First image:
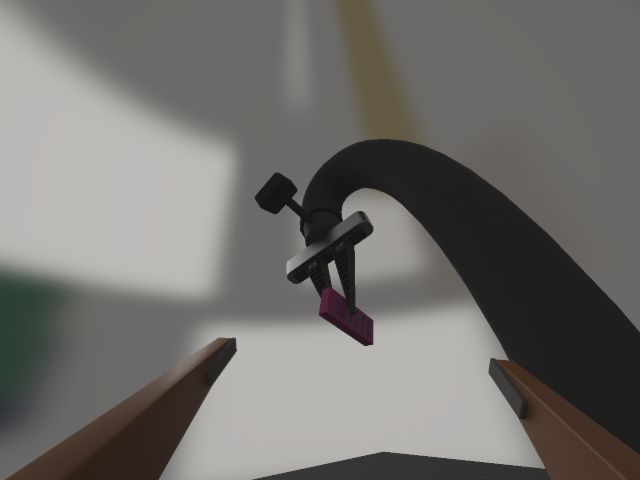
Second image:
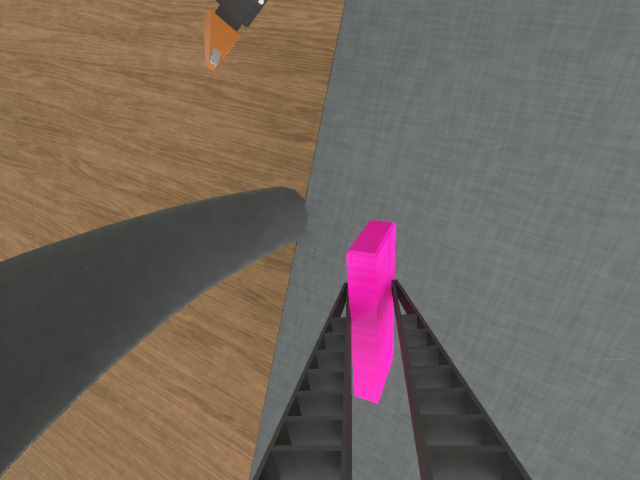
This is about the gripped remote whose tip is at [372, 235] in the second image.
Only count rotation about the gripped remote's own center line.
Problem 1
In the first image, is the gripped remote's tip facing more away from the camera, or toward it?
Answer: Toward

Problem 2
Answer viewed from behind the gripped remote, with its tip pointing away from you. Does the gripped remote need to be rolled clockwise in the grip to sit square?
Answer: Yes

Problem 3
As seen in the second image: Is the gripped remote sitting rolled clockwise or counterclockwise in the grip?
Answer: Clockwise

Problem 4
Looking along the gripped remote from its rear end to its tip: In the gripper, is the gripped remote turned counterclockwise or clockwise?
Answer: Counterclockwise
